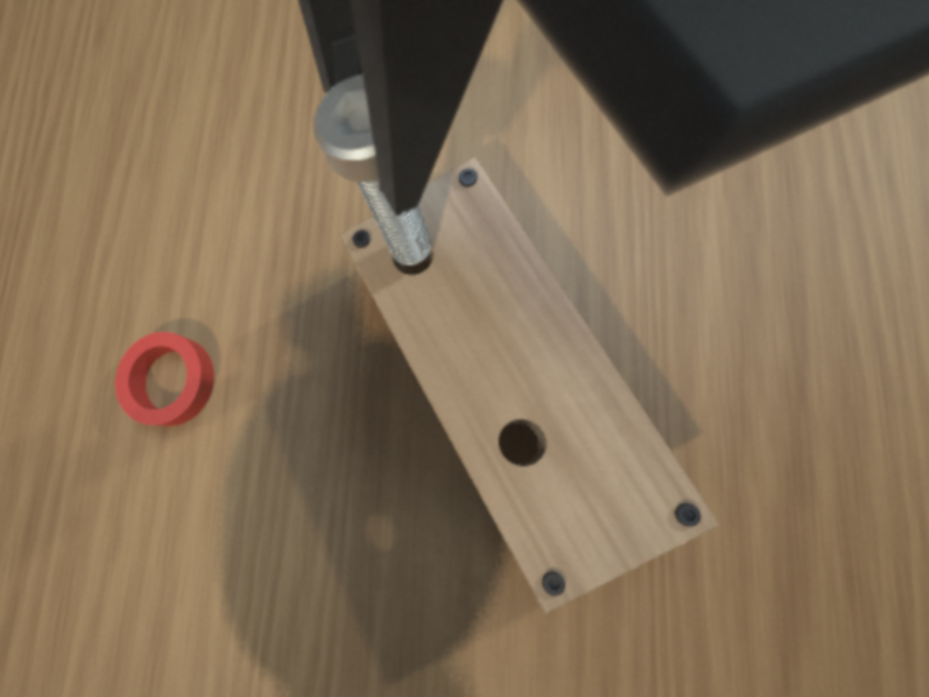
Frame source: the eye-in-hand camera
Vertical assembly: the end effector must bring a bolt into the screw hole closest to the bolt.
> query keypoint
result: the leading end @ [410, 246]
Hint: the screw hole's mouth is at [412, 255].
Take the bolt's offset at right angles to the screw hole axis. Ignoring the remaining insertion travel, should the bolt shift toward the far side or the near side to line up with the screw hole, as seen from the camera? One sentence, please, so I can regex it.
It should shift toward the near side.
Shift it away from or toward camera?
Toward
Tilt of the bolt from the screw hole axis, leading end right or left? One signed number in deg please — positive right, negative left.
1
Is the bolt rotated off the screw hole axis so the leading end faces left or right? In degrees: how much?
right, 1 degree
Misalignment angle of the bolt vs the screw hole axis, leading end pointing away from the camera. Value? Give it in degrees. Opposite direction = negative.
-4
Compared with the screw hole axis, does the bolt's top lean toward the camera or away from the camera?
away
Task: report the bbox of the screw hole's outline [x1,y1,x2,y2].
[392, 235, 433, 275]
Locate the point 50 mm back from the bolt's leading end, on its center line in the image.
[369, 141]
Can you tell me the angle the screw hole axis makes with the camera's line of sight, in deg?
22 degrees
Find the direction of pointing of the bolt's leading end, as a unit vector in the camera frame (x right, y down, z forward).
[0.22, 0.26, 0.94]
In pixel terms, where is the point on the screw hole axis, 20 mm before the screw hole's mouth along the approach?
[403, 227]
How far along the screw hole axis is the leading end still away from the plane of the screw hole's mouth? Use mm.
4 mm
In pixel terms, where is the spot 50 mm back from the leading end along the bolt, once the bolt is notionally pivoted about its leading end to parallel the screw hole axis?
[378, 153]
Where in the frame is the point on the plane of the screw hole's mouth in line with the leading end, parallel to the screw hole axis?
[412, 252]
